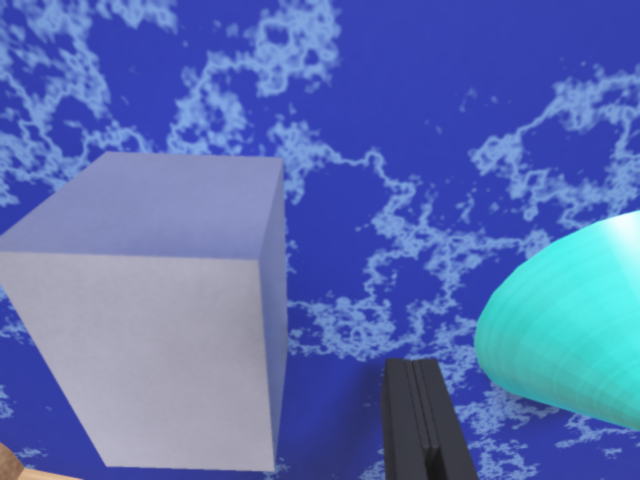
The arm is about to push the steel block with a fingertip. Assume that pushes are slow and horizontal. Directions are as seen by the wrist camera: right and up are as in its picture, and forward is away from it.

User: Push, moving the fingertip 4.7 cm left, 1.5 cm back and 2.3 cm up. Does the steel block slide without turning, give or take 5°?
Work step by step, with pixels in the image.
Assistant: The push goes from (407, 380) to (233, 310).
In the image, it goes mostly left.
The center of mass is at (192, 315). Projected to the push's height, it's at (199, 298).
The push's line passes through the center of mass.
Pushing left, through the center of mass, slides it with almost no turn.
Answer: Yes
